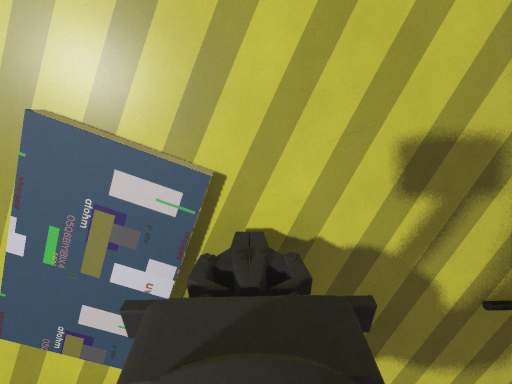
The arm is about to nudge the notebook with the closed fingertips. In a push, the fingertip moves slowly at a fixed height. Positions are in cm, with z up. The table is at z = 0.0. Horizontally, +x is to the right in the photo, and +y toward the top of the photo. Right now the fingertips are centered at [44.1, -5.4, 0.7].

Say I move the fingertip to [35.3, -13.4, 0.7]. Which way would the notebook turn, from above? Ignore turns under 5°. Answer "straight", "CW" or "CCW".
CW

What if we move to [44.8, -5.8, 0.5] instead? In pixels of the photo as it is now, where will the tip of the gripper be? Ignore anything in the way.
[261, 250]

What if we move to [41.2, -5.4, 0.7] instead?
[200, 247]

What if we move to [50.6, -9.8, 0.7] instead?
[353, 307]

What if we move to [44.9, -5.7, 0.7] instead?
[263, 250]

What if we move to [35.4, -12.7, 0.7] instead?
[116, 349]

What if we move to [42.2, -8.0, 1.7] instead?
[217, 296]

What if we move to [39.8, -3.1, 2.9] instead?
[157, 224]
